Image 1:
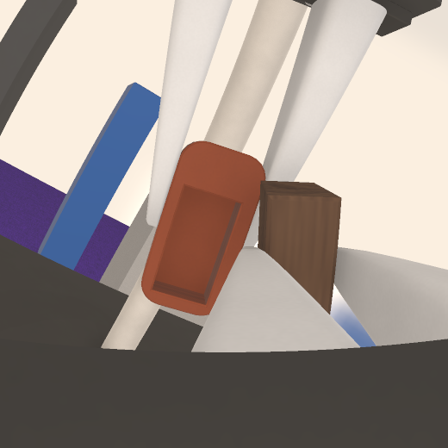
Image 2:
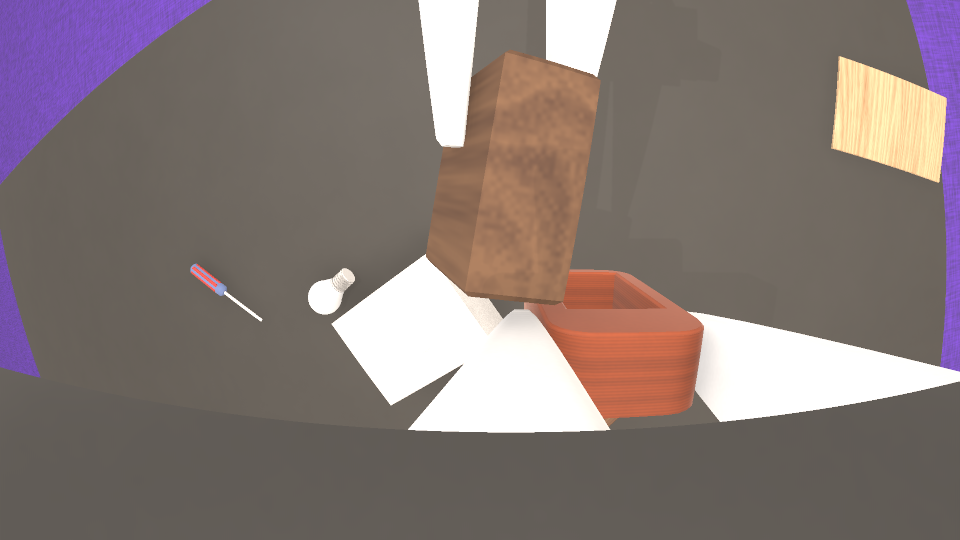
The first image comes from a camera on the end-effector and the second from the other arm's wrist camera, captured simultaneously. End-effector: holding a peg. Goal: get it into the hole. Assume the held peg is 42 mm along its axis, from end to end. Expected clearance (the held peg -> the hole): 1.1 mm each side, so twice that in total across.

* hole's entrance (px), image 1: (195, 248)
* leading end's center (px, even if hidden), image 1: (284, 234)
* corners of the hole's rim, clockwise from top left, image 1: (184, 185), (241, 204), (205, 305), (151, 290)
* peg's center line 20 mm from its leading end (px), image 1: (290, 249)
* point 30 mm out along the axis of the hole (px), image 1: (200, 275)
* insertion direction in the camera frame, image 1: [-0.05, -0.18, 0.98]
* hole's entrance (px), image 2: (595, 287)
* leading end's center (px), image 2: (483, 280)
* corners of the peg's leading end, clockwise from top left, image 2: (429, 262), (493, 269), (554, 305), (468, 296)
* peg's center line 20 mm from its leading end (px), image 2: (499, 184)
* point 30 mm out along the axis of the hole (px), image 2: (600, 162)
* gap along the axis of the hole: 4 mm
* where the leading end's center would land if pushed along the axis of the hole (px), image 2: (483, 300)
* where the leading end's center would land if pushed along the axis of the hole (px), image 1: (281, 231)
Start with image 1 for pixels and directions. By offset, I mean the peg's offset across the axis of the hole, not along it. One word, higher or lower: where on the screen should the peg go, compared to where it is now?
lower
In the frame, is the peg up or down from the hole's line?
It's up from the line in the frame.
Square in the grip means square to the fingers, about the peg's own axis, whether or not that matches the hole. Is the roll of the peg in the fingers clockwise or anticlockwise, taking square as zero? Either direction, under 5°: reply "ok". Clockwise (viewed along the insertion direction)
ok
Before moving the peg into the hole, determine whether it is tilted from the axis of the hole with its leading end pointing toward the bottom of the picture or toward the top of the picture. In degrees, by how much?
0°
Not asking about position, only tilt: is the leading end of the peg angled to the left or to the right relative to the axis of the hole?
right
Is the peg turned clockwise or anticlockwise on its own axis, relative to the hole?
anticlockwise
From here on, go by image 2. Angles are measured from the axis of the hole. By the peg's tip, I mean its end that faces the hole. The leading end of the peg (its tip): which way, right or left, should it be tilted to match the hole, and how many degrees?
Right, 8°
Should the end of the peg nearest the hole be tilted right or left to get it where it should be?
right
